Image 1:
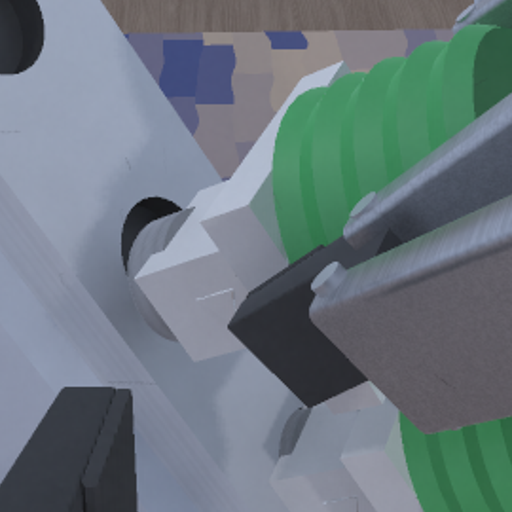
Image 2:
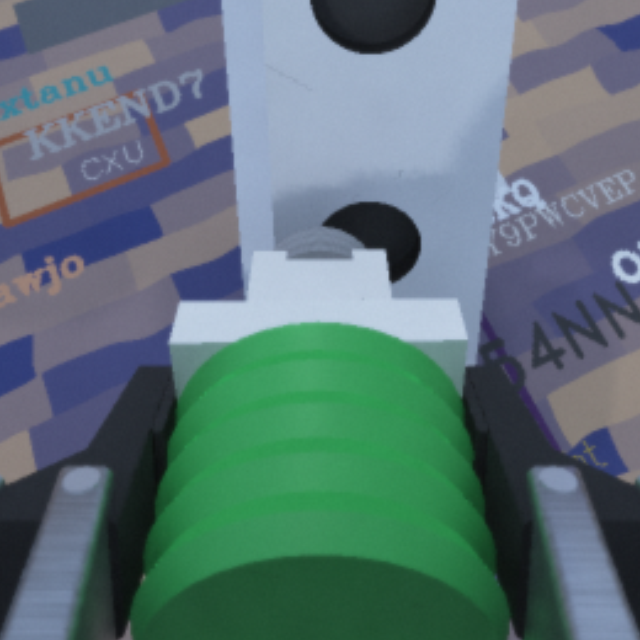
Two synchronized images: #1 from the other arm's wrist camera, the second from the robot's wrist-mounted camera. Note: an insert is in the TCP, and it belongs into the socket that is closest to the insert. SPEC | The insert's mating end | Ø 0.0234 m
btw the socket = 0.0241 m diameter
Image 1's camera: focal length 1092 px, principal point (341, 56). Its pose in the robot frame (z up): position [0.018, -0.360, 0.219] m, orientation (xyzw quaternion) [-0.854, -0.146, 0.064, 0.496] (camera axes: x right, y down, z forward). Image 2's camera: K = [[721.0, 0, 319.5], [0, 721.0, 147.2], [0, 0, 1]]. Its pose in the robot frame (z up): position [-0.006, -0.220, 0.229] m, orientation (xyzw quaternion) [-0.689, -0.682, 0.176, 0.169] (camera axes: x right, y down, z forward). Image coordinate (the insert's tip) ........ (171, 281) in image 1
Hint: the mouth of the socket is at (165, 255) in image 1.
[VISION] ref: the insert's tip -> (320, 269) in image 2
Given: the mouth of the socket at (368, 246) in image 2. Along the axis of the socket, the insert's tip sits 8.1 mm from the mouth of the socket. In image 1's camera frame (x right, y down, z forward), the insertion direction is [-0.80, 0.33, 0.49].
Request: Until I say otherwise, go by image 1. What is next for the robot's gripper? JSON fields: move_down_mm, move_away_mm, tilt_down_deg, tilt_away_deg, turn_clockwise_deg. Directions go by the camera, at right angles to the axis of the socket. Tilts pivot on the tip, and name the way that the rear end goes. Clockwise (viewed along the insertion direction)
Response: {"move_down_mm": -5.0, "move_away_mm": 9.7, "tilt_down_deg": 0, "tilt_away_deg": 0, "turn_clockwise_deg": 0}
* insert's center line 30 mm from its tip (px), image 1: (297, 240)
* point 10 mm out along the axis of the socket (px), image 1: (202, 242)
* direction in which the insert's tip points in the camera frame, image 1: [-0.80, 0.33, 0.49]
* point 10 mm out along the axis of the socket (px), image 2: (370, 274)
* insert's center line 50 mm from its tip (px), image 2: (320, 466)
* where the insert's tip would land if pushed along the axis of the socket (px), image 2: (320, 247)
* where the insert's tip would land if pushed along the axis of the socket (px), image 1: (140, 290)

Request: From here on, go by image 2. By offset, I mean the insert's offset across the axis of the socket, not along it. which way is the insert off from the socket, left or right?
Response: left
